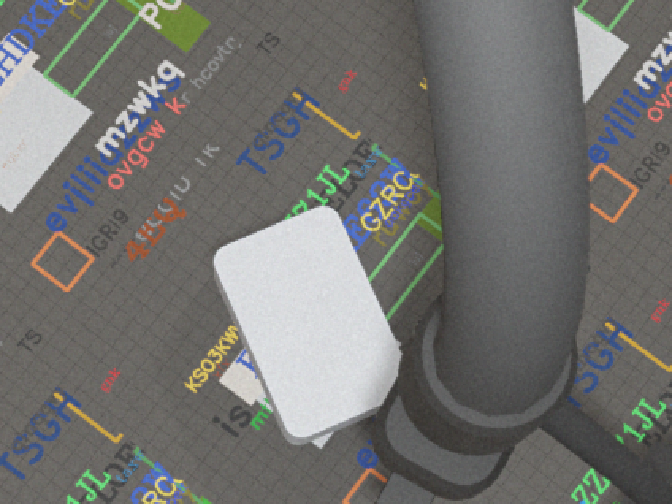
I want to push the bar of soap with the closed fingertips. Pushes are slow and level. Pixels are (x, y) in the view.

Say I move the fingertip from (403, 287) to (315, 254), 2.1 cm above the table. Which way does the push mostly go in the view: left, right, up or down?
left

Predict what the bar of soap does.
It slides, and turns counterclockwise by about 25° (seen from above).
